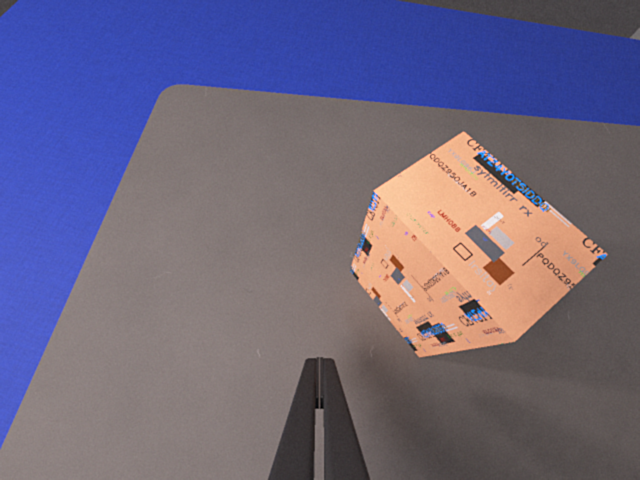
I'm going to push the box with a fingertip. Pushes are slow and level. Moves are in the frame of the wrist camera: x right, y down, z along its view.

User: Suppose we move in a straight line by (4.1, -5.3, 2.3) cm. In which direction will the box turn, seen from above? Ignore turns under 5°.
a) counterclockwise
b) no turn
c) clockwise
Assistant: c
